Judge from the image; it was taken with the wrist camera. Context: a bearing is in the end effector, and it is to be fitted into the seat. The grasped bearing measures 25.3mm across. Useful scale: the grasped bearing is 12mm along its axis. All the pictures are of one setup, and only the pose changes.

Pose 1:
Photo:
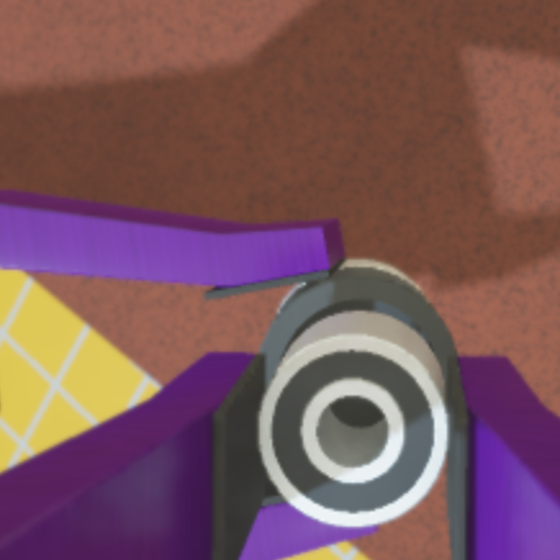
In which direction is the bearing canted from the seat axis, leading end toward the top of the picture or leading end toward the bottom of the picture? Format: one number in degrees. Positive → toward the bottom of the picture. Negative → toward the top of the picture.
-5
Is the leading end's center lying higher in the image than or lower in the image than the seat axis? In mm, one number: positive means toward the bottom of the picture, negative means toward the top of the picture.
0.0
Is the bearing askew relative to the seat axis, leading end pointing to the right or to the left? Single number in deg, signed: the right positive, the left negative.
6
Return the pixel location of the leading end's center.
(360, 396)
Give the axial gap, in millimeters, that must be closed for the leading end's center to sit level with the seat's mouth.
Hard to tell from nearly end-on: about 0 to 13 mm. A look from the side would help.

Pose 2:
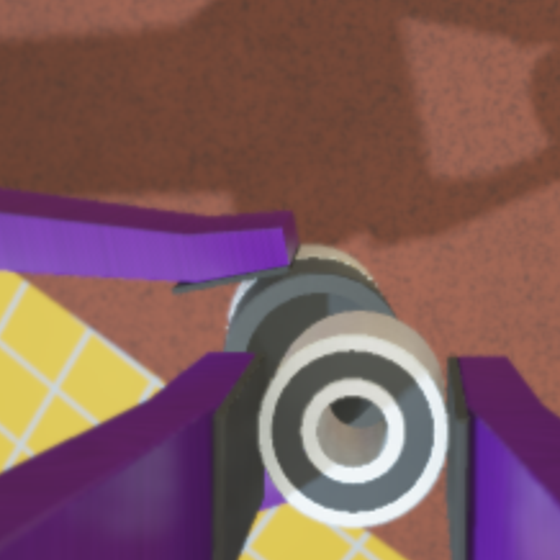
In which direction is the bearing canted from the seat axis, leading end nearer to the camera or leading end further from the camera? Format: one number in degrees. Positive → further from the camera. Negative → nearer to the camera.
4
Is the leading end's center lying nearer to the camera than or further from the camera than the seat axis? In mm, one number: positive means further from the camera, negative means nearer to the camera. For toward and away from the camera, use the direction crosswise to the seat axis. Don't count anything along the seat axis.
-1.9
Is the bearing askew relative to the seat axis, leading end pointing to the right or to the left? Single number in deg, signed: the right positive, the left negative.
11
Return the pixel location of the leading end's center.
(360, 396)
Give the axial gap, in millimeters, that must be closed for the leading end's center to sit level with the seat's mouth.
23.7 mm

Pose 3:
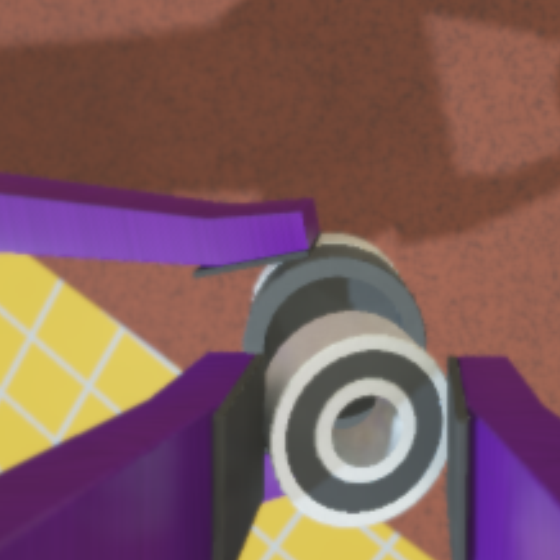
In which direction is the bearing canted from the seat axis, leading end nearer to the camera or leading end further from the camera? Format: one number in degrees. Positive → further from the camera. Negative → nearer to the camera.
-2
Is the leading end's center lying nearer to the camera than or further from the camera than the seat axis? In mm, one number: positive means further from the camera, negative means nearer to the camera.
0.1
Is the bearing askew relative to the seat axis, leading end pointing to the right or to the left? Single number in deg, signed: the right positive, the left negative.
-9
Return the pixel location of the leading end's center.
(345, 396)
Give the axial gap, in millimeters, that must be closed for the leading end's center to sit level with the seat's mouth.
22.8 mm

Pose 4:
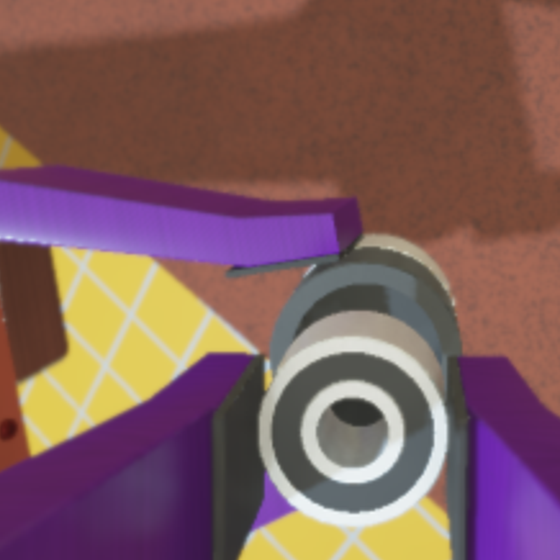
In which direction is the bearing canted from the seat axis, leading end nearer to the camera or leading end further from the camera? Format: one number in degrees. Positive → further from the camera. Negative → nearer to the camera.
0
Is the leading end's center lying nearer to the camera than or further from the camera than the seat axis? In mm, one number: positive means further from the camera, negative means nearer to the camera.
-0.1
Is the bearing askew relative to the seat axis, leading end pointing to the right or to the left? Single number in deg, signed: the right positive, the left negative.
0
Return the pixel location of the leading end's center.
(359, 395)
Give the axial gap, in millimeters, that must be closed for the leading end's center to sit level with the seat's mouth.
15.6 mm

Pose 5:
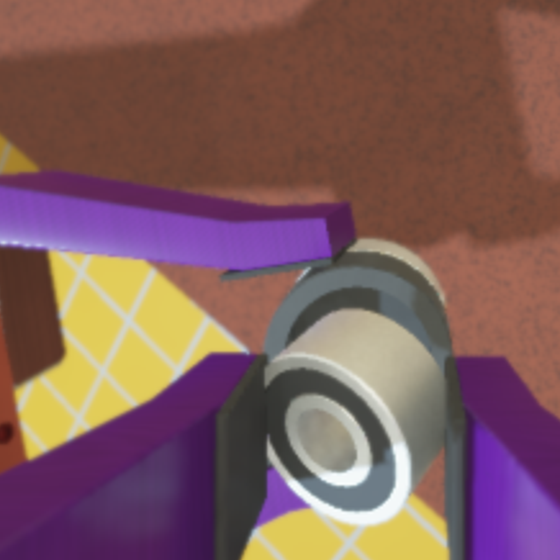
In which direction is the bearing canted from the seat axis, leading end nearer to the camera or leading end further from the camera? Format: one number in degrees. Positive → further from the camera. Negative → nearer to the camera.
-22
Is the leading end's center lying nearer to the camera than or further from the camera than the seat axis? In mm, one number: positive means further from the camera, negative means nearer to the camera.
-3.2
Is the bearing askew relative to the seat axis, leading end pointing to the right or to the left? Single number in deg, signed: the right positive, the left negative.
24
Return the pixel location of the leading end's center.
(374, 387)
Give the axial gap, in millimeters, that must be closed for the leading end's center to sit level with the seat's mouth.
18.6 mm
